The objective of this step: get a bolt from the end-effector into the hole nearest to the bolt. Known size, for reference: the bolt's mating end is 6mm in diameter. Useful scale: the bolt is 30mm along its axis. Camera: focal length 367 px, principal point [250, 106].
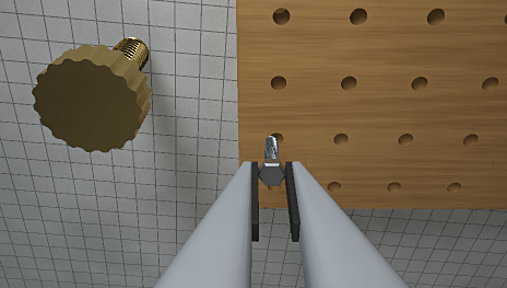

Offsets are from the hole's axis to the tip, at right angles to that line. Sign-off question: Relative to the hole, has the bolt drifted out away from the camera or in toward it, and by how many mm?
In toward the camera, 5.2 mm
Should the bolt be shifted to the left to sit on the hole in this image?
No
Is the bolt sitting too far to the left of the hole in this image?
Yes
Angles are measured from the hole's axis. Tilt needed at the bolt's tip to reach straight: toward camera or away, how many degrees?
Toward, 10°
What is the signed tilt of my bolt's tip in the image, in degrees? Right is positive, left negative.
2°
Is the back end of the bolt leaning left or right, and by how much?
Left, 2°
